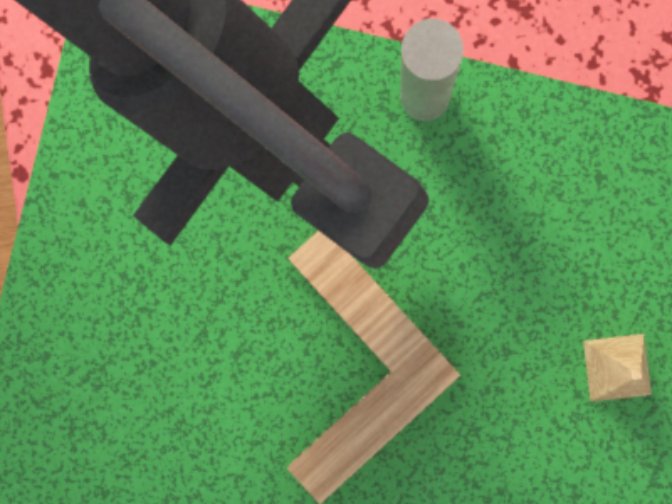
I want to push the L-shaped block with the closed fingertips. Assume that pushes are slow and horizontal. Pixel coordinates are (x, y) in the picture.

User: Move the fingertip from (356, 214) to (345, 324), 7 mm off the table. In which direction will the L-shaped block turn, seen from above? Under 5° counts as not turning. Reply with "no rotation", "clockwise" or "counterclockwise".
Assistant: counterclockwise

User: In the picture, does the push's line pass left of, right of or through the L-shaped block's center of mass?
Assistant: Left of it

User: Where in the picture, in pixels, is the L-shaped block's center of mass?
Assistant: (366, 365)

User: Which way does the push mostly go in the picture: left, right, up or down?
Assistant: down
